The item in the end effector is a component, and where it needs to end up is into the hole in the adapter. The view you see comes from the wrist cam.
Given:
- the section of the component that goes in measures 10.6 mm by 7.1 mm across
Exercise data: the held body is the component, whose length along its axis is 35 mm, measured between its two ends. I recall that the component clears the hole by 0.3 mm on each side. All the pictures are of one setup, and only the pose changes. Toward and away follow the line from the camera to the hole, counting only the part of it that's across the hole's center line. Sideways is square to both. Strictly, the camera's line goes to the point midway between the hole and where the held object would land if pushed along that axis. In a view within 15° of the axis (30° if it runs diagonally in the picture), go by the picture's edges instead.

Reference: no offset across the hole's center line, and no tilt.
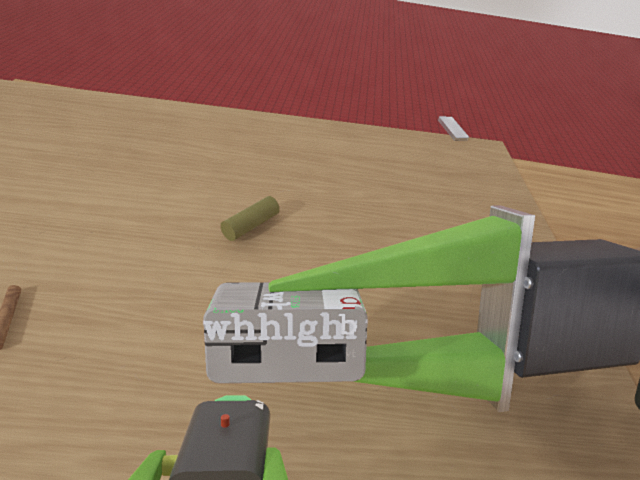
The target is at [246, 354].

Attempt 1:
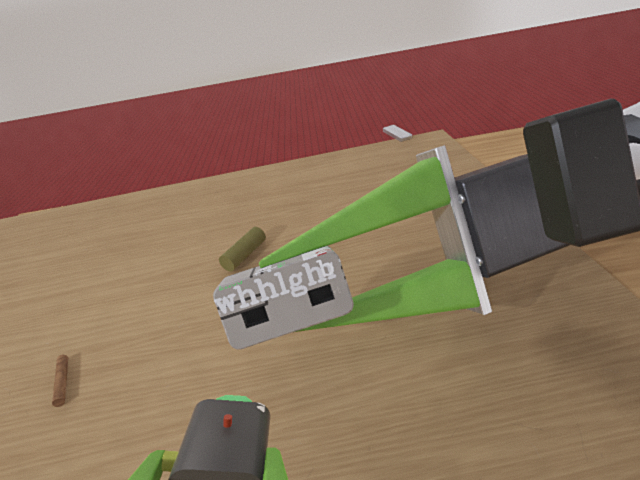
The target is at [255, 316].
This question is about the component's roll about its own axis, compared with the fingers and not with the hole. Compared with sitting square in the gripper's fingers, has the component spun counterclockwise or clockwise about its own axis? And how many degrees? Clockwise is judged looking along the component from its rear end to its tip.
Clockwise, 5.7 degrees
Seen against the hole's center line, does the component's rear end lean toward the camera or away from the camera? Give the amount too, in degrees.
Away, 9.7 degrees
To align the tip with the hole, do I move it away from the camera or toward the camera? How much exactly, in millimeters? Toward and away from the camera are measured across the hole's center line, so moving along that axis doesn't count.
Toward, 9 mm
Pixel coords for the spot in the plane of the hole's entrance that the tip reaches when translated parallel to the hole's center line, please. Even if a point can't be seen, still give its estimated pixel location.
[251, 336]

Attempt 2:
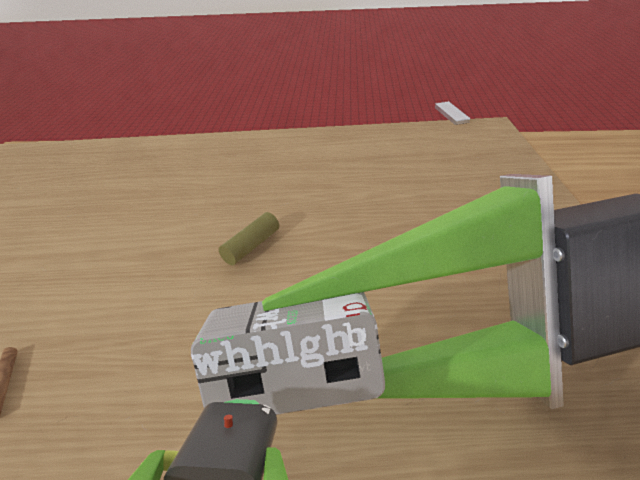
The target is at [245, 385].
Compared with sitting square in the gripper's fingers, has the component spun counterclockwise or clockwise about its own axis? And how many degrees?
Clockwise, 0.1 degrees
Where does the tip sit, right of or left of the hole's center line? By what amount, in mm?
Right, 1 mm
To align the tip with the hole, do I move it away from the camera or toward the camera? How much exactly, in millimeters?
Toward, 2 mm
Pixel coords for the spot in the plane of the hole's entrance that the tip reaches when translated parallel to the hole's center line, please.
[248, 392]

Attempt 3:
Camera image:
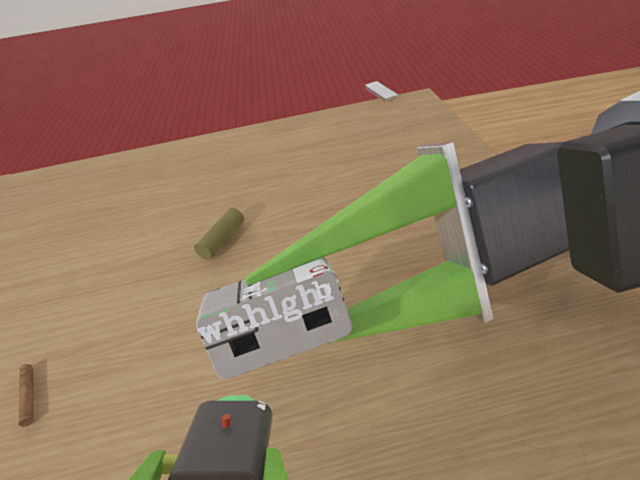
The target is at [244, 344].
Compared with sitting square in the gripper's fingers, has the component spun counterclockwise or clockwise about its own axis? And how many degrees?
0.0 degrees
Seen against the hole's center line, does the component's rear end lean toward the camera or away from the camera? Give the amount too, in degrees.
Away, 2.1 degrees
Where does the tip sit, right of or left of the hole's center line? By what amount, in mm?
Left, 1 mm
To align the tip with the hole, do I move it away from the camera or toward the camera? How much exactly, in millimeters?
Away, 4 mm
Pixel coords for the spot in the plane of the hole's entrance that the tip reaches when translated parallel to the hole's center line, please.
[241, 336]

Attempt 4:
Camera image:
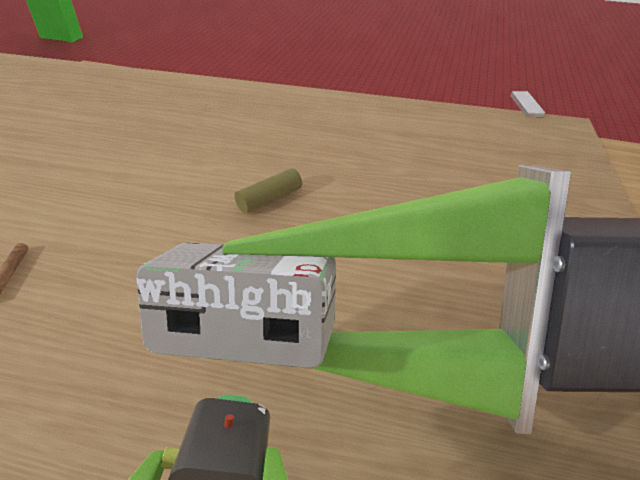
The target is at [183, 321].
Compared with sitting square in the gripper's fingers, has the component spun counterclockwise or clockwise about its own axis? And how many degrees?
Clockwise, 9.2 degrees
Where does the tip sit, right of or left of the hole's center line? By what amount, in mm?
Right, 28 mm
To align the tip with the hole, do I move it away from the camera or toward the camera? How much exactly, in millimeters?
Toward, 6 mm
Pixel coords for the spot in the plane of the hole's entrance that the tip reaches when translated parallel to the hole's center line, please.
[242, 389]

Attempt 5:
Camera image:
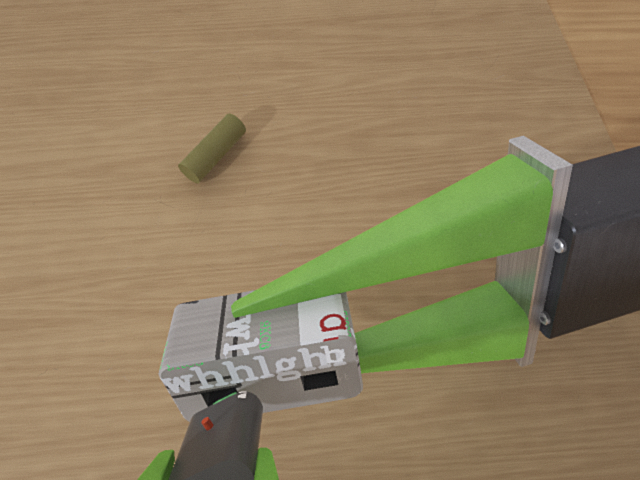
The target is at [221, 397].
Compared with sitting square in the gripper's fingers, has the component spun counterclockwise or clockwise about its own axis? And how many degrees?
Counterclockwise, 27.7 degrees
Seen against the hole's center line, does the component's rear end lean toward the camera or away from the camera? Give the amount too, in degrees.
Toward, 20.8 degrees
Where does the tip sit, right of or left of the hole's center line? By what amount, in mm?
Right, 3 mm
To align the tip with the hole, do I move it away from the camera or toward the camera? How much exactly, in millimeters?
Away, 3 mm
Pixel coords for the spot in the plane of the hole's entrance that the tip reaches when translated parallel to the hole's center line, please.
[231, 391]

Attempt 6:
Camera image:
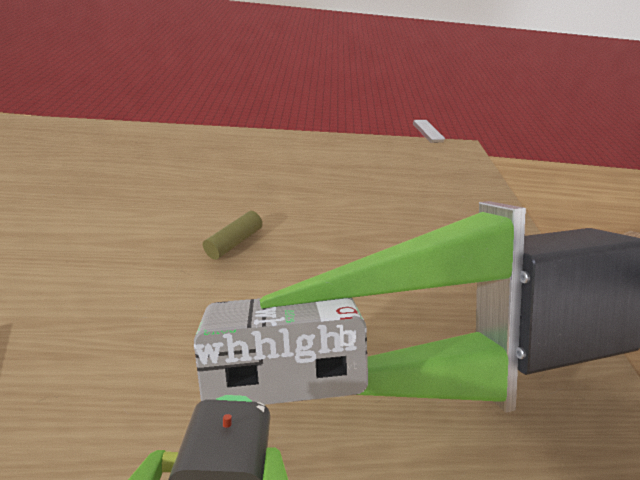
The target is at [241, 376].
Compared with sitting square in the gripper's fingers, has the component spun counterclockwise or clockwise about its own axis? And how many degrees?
Clockwise, 4.7 degrees
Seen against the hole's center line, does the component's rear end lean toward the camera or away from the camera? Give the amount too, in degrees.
Away, 2.5 degrees
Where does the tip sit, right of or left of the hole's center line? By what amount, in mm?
Left, 1 mm
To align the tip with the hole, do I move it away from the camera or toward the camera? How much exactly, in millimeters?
Away, 2 mm
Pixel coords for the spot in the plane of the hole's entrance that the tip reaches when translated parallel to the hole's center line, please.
[239, 370]

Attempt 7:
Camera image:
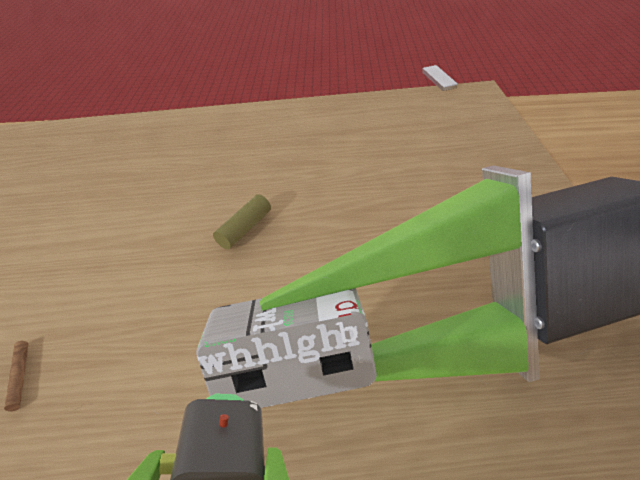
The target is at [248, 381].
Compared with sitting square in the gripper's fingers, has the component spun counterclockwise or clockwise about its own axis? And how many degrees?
Clockwise, 8.2 degrees
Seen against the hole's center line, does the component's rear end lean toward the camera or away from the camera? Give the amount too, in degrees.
Toward, 2.7 degrees
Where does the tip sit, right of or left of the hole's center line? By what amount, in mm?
Left, 7 mm
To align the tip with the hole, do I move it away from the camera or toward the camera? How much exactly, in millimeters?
Away, 6 mm
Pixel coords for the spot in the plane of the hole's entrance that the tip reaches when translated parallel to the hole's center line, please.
[232, 363]
